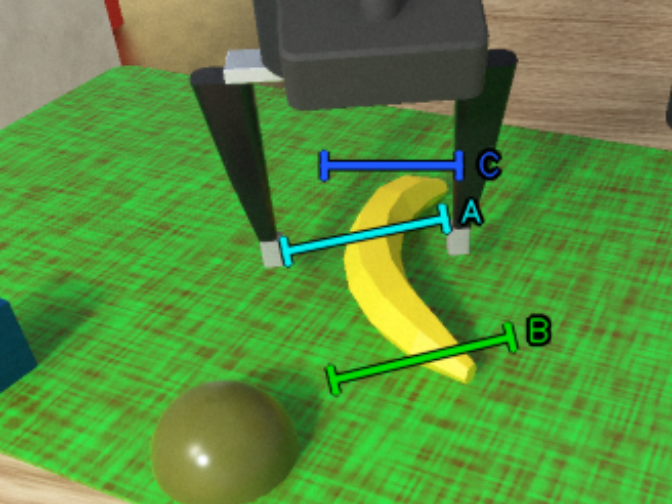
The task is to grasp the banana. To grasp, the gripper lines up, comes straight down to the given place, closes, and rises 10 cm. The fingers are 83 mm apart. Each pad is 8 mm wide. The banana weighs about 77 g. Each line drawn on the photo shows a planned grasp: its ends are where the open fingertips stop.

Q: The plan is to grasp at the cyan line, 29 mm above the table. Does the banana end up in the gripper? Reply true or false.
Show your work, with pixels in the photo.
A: Open fingertips: [285, 251] and [444, 218]
Way in: clear.
Between the pads: nothing. They close 4 mm short of it.
Answer: false
